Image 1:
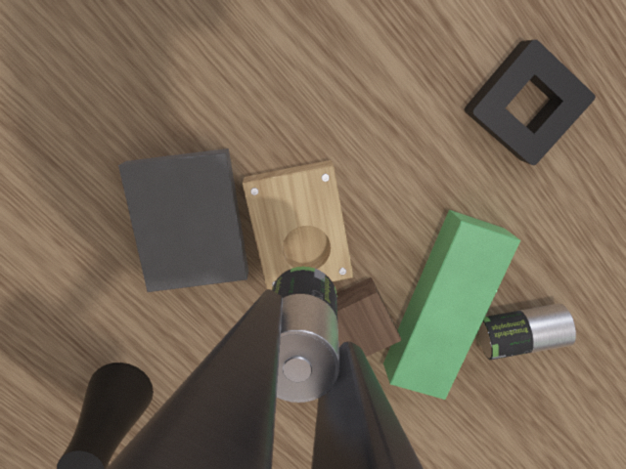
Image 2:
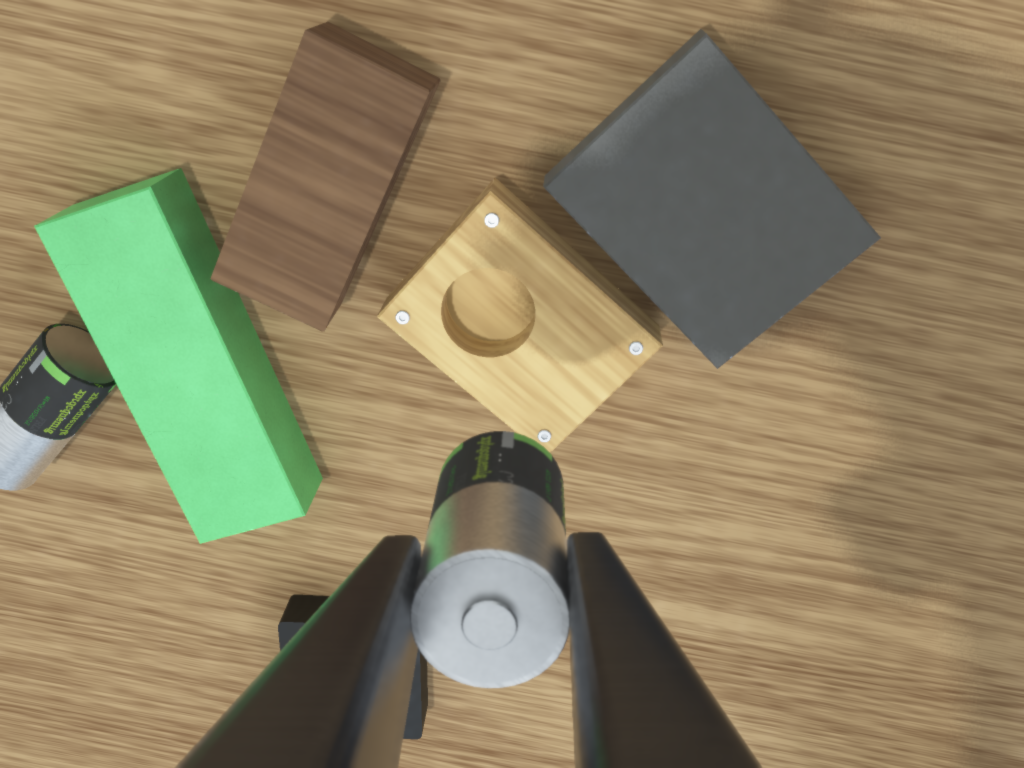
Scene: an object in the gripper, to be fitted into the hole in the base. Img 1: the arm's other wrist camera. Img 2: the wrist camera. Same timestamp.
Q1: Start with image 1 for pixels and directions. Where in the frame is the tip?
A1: (303, 296)
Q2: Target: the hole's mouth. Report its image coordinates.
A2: (306, 248)
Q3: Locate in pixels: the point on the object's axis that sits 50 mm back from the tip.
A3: (297, 367)
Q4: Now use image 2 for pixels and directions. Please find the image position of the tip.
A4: (501, 488)
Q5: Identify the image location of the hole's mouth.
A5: (488, 313)
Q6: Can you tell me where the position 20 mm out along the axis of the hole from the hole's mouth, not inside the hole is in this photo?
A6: (481, 339)
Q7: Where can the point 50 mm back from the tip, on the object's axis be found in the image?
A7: (489, 622)
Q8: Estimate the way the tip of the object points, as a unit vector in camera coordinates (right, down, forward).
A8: [0.02, -0.33, 0.94]
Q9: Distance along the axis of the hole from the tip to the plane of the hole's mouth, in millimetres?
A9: 89.3 mm
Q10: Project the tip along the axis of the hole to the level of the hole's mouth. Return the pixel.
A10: (523, 333)
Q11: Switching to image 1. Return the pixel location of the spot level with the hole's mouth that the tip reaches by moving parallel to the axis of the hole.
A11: (298, 230)
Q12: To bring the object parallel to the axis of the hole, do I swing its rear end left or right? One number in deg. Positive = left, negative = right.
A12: -4
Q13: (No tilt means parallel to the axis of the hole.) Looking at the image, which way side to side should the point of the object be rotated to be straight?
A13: Left
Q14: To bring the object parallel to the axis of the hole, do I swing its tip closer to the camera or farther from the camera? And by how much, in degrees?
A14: farther, 2°
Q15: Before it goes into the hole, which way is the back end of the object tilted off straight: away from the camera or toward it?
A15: The back end is tilted 2° away from the camera.
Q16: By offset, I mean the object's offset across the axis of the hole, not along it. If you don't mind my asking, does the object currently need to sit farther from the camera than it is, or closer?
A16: farther
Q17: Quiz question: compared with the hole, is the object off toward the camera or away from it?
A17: Toward it
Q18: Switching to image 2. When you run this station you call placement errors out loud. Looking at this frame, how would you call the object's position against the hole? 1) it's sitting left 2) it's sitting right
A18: 2
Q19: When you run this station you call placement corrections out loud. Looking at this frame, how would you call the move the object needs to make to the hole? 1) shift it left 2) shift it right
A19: 1
